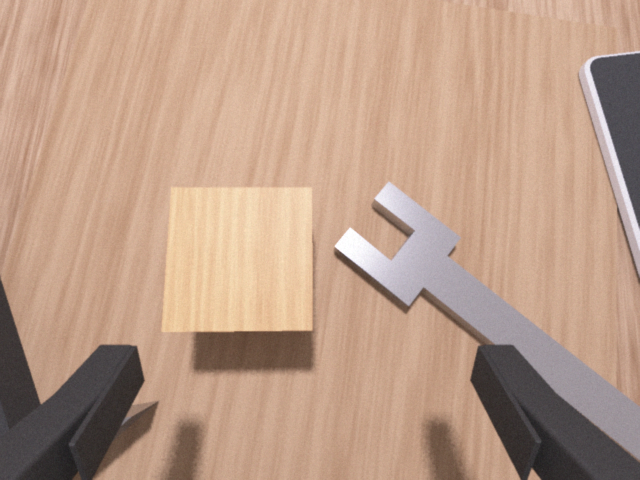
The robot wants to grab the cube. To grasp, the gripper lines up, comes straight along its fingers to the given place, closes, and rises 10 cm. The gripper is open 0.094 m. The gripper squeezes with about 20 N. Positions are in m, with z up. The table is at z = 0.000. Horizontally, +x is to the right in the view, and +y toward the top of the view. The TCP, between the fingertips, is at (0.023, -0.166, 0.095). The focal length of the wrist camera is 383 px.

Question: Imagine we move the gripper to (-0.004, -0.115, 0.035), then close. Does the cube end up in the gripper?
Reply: Yes

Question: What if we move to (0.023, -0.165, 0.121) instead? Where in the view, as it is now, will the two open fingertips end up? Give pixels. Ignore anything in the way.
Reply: (92, 373) and (523, 372)

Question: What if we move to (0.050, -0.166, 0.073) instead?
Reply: (249, 354) and (522, 354)
